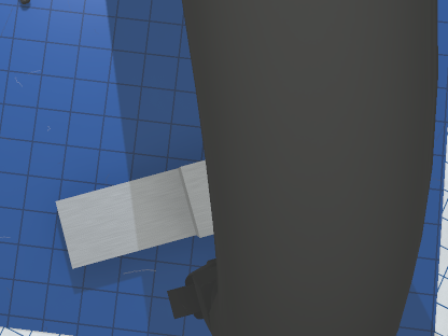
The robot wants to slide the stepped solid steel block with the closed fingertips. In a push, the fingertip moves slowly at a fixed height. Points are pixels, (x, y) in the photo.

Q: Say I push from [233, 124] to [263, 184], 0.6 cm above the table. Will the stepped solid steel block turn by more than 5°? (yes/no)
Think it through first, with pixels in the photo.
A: In the photo, it goes mostly down.
The center of mass is at [191, 200].
The push's line passes right of the center of mass.
Pushing down, right of the center of mass, turns it clockwise.
Answer: yes
